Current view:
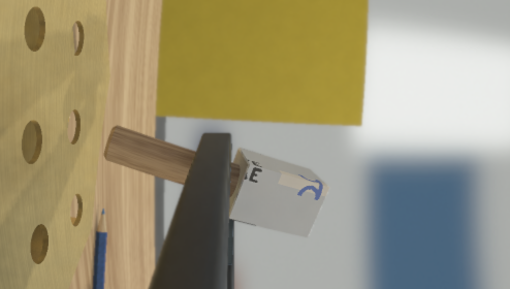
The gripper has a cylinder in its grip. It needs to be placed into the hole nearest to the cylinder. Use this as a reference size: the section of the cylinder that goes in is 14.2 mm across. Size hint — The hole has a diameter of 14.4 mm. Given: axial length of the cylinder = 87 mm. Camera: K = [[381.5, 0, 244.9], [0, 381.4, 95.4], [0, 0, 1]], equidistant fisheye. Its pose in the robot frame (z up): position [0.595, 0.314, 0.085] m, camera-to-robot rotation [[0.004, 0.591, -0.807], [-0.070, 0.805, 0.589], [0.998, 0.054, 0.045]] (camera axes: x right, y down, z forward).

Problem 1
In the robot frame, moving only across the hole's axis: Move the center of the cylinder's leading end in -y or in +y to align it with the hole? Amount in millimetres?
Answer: 1.8 mm +y

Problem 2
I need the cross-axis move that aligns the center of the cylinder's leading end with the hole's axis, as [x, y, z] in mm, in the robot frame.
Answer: [-8.6, 1.8, 0.0]
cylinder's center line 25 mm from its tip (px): (169, 161)
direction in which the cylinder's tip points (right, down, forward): [-0.92, -0.32, -0.22]
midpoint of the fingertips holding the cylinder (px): (219, 170)
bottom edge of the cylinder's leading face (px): (103, 155)

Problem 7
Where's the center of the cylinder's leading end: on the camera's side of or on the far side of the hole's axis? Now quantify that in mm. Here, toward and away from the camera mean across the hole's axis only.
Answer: 7.5 mm to the camera's side
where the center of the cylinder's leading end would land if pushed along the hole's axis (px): (66, 137)

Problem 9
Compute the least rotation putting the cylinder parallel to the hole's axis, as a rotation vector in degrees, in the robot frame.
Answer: [19, -1, 0]
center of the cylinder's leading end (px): (108, 141)
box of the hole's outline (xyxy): [67, 109, 80, 144]
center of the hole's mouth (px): (74, 127)

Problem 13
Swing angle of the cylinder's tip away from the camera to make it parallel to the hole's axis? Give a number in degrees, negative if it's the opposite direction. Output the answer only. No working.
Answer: 13

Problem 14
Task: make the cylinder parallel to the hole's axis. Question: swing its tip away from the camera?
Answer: yes

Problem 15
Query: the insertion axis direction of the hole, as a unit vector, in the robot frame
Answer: [0.00, 0.00, -1.00]
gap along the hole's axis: 17.9 mm
